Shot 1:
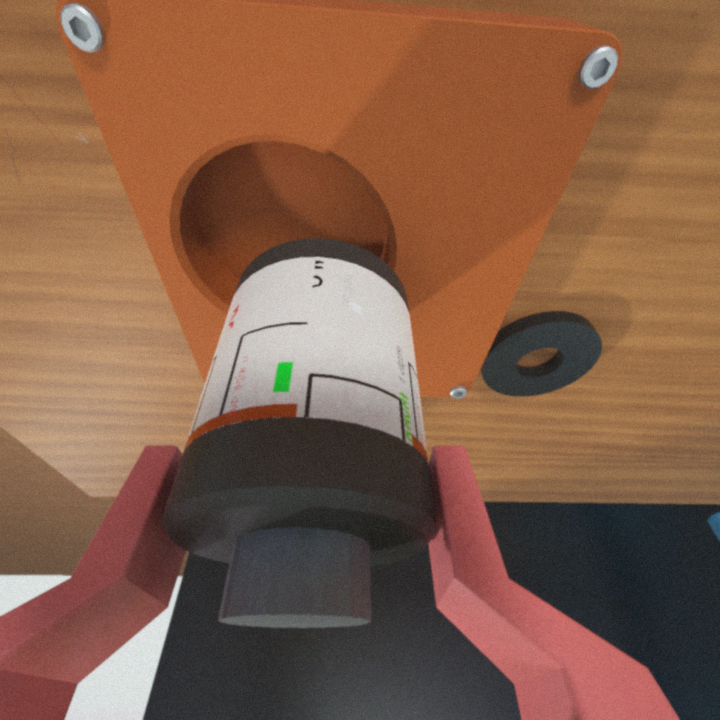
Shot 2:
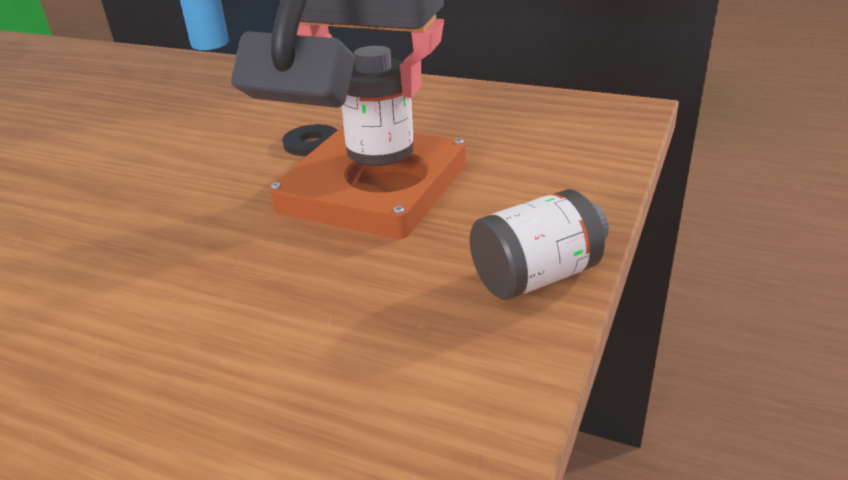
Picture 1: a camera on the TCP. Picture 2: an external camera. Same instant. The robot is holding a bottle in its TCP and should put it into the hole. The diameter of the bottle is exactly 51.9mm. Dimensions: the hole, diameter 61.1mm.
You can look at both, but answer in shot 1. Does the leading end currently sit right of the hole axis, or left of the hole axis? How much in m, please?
0.013 m right

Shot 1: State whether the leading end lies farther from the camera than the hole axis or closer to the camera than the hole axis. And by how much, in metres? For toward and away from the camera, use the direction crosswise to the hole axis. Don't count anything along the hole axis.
0.011 m farther

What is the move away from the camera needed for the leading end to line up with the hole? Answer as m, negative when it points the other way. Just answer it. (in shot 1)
-0.011

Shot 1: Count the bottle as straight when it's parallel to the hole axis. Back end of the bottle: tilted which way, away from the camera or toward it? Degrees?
Away from the camera, 2°

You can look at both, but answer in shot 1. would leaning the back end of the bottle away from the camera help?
no

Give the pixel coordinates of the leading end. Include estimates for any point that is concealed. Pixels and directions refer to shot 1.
[323, 309]

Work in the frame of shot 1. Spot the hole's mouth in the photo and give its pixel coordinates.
[286, 257]

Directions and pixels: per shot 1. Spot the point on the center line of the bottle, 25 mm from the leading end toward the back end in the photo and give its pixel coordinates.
[317, 373]

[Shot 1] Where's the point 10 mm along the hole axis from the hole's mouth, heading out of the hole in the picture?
[282, 277]

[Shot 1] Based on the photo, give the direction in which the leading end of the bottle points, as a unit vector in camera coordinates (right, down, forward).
[0.00, -0.77, 0.64]

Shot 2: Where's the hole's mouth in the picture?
[386, 170]

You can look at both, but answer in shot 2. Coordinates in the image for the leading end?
[380, 152]

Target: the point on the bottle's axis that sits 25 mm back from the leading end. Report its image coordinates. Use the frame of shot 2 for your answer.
[377, 122]

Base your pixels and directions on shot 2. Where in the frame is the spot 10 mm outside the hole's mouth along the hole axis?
[385, 159]

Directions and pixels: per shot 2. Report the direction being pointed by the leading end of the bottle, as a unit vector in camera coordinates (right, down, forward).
[0.05, 0.85, 0.53]

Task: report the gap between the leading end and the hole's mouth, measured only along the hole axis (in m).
0.008

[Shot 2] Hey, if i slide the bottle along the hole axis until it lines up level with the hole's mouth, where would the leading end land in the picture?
[381, 161]

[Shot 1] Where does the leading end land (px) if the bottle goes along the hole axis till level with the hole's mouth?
[325, 293]

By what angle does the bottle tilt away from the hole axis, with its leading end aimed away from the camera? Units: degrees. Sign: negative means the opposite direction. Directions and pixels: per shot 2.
-2
